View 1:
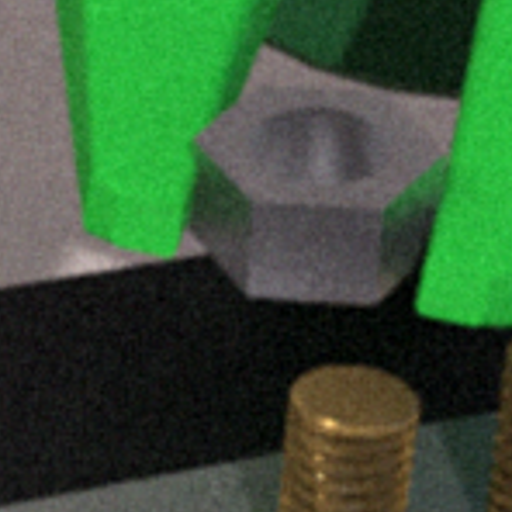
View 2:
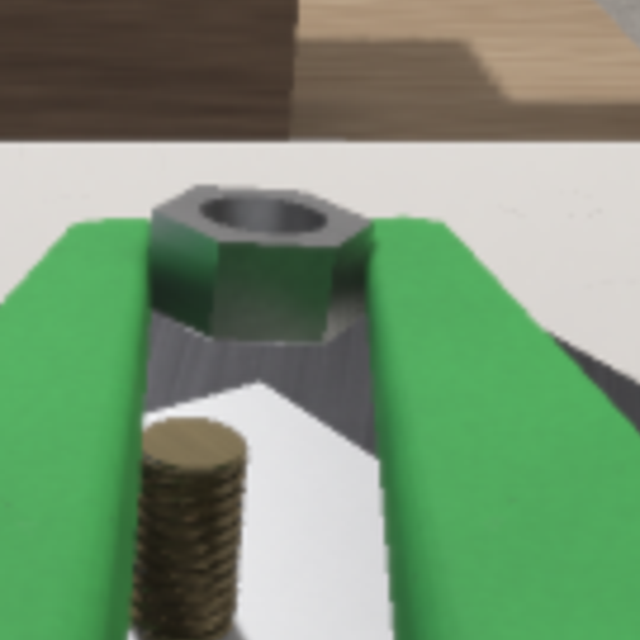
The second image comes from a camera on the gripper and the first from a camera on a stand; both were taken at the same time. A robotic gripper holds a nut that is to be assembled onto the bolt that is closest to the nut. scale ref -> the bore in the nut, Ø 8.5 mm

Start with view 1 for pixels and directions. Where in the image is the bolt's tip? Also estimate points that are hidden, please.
[355, 396]

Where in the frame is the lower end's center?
[313, 241]

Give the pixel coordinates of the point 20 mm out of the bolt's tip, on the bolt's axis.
[391, 97]

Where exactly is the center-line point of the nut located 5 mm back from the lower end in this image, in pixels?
[317, 171]

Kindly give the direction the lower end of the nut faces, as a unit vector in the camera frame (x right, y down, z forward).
[0.00, 0.87, 0.50]

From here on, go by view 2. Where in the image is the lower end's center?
[253, 313]

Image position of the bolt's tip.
[191, 441]

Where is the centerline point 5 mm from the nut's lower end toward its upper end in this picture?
[261, 241]

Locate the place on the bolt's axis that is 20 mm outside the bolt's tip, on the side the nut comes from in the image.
[208, 167]

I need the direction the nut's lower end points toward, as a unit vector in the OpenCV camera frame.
[-0.09, 0.96, 0.26]

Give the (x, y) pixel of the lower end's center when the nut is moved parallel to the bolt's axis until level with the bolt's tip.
[244, 445]

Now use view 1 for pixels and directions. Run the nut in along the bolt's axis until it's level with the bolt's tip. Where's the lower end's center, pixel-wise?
[297, 385]

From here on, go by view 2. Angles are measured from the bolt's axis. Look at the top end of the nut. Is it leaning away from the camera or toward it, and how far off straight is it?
Away from the camera, 7 degrees

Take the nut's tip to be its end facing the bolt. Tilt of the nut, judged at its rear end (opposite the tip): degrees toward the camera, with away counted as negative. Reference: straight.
-7°

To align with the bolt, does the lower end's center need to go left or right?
Left

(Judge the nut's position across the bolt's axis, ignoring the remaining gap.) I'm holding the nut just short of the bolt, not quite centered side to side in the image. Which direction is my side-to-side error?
Rightward.

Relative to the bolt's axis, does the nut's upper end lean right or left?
Right

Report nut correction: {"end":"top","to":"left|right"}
{"end":"top","to":"left"}

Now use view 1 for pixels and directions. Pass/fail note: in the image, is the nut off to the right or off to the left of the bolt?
Off to the left

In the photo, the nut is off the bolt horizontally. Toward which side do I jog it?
The right side

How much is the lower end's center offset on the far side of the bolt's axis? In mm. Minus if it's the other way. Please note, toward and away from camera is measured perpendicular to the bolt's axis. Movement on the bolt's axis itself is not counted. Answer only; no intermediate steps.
0.4
